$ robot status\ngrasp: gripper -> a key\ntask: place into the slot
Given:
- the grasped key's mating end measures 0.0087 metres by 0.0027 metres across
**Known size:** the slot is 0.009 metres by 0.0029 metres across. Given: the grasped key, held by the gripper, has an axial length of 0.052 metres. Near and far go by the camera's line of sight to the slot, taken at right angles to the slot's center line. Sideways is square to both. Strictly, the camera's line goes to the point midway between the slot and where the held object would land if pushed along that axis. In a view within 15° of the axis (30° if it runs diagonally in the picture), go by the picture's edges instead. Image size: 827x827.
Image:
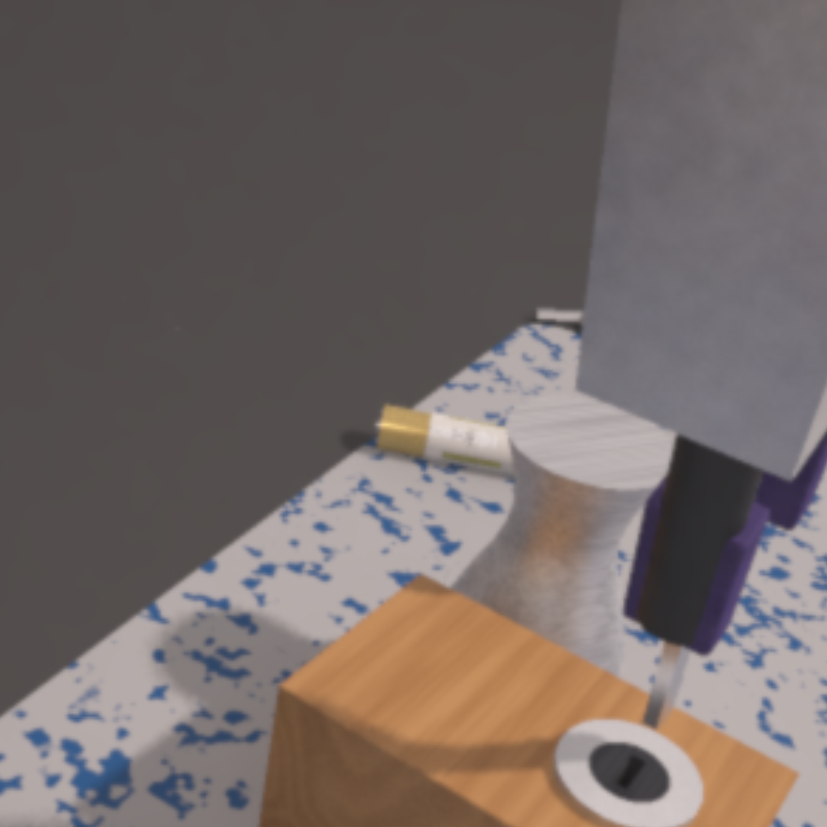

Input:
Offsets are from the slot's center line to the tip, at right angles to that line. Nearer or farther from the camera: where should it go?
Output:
nearer

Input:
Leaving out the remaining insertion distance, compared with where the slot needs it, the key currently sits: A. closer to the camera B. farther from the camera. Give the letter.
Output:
B

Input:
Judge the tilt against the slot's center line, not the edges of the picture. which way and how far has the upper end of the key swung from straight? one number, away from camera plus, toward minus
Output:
-20°

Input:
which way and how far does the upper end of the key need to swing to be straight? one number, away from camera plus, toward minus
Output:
+20°

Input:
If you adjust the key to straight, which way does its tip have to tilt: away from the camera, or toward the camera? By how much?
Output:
Toward the camera, 20 degrees

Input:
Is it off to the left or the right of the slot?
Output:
right

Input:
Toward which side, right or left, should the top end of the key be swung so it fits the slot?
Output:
right

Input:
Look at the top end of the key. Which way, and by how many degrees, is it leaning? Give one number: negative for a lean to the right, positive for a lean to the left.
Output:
+4°

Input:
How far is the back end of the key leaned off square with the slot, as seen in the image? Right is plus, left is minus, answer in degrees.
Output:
-4°
